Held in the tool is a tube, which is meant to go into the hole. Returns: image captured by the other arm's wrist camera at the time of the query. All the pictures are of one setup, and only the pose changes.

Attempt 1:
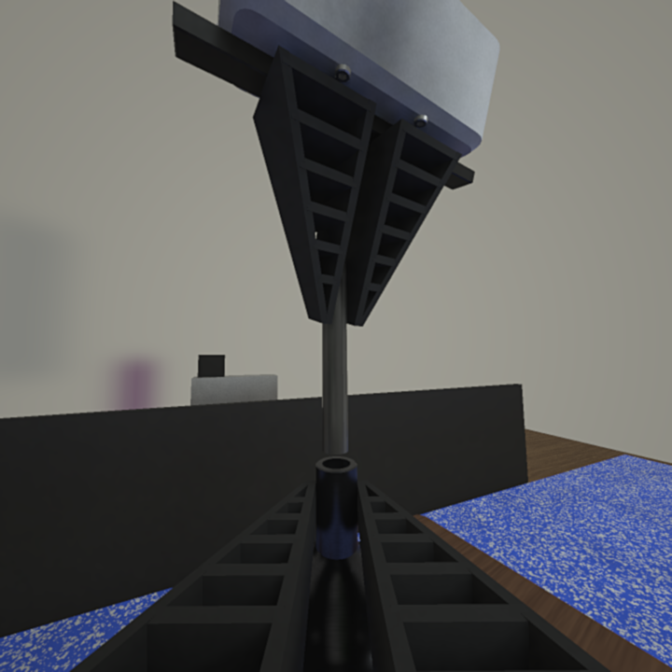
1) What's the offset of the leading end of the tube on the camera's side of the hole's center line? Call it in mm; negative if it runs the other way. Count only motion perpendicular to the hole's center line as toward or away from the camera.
0
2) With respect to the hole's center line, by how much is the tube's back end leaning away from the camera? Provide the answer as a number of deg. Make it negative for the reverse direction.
0
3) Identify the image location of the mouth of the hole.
(336, 463)

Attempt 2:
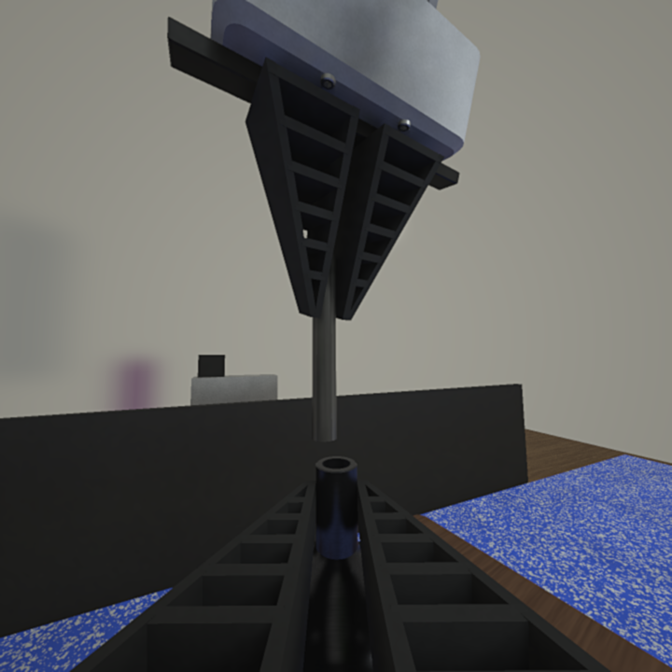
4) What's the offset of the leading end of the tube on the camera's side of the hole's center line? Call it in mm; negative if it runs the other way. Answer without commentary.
-6
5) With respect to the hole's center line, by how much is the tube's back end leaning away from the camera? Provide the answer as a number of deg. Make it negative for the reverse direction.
0
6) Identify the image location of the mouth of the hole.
(336, 463)

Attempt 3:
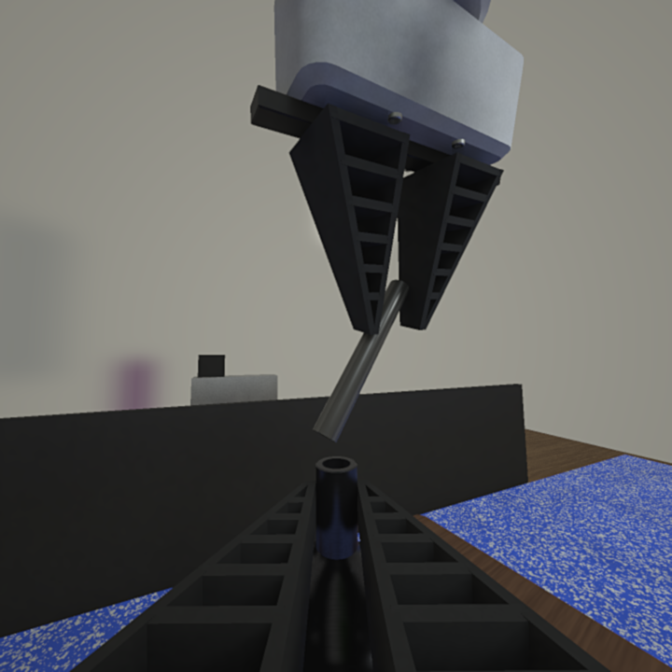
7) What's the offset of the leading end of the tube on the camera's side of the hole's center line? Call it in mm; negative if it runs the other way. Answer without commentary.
2
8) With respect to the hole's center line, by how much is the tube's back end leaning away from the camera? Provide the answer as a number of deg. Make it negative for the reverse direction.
17
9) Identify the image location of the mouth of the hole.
(336, 463)

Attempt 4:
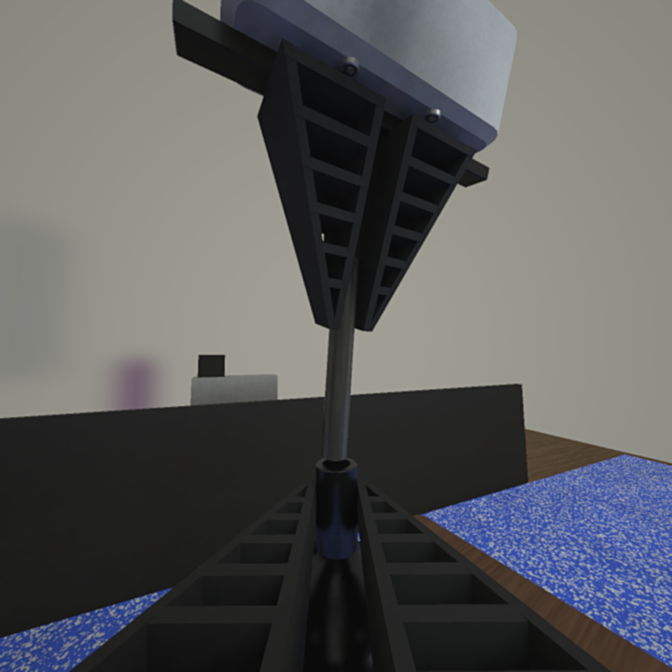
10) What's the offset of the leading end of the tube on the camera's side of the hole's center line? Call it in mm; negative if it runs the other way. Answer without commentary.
-2
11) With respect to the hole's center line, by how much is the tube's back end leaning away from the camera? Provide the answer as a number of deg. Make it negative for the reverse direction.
-6
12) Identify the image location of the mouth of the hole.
(336, 463)

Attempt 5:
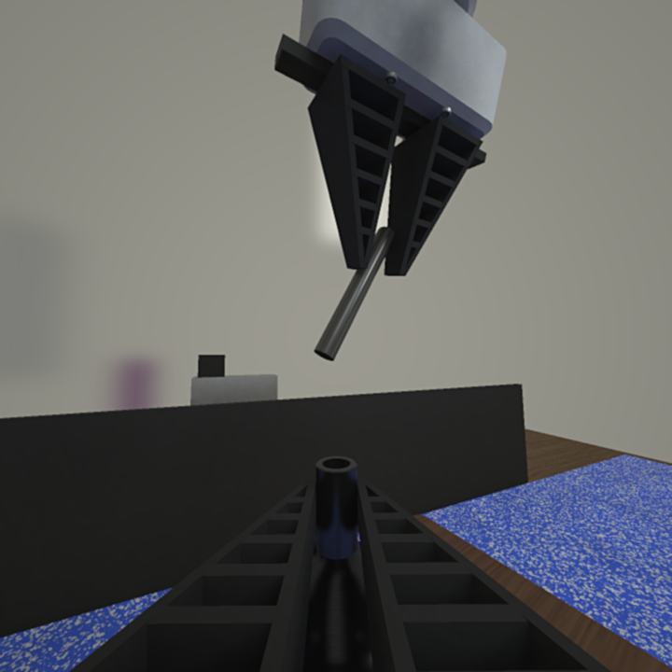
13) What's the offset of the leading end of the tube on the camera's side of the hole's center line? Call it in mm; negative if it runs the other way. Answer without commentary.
-13
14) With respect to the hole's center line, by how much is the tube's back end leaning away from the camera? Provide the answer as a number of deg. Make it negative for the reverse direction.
15
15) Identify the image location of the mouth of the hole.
(336, 463)

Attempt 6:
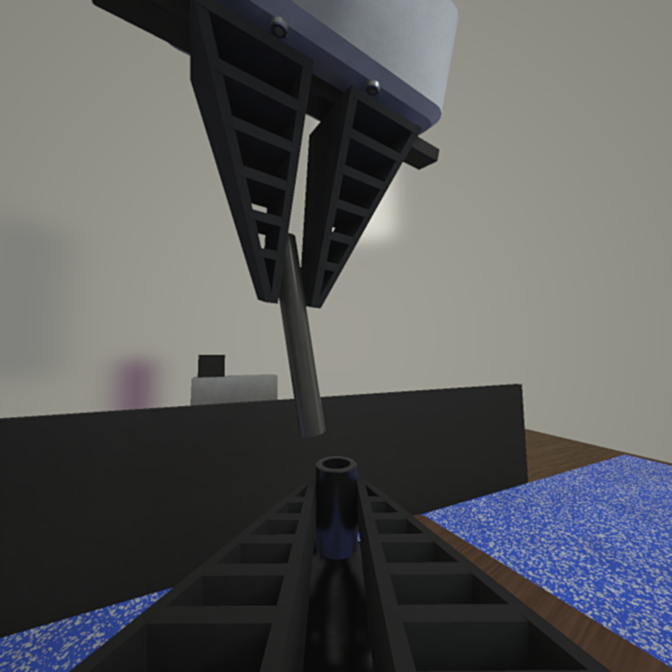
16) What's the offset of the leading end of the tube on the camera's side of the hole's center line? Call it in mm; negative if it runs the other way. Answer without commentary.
0
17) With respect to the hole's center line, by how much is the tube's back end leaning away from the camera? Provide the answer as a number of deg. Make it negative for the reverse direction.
-4
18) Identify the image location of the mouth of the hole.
(336, 463)

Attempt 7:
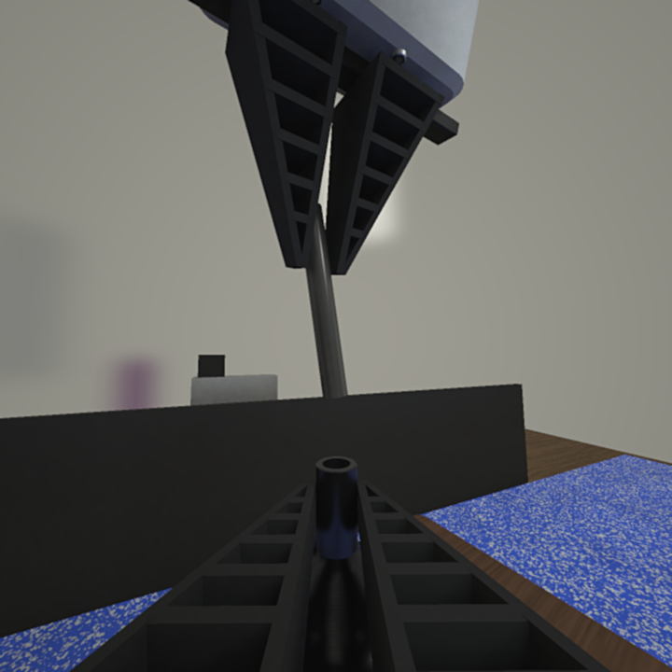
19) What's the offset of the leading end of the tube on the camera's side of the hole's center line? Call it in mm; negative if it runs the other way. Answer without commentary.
0
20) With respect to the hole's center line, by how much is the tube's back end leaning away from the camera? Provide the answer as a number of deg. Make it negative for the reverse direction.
-4
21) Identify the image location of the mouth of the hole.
(336, 463)

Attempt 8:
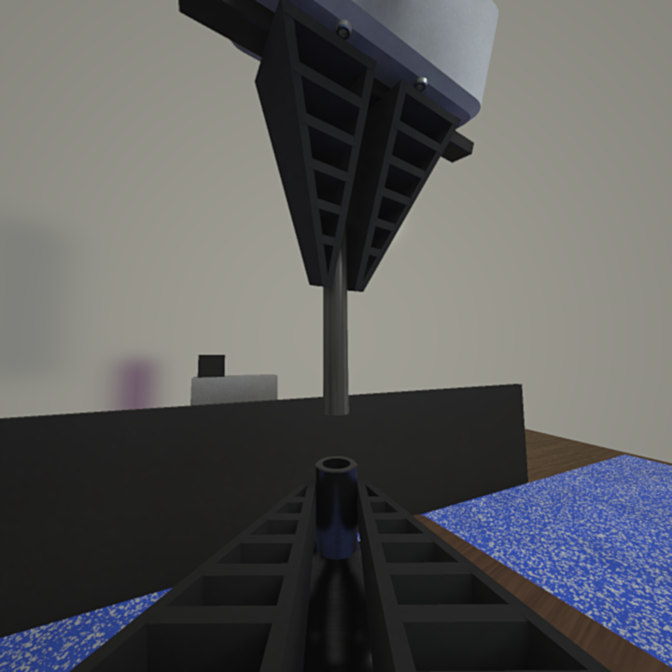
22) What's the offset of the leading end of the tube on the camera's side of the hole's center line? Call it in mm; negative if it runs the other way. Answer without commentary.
0
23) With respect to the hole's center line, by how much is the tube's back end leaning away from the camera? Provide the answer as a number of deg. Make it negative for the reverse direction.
0
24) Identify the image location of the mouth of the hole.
(336, 463)
